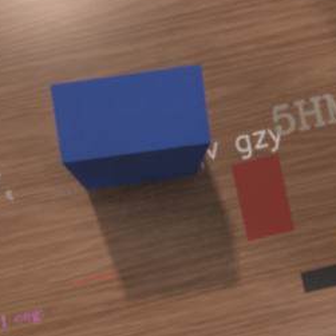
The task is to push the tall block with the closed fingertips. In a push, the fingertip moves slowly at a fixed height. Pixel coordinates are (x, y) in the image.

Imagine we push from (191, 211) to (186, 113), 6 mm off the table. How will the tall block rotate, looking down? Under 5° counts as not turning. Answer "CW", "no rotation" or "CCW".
CCW
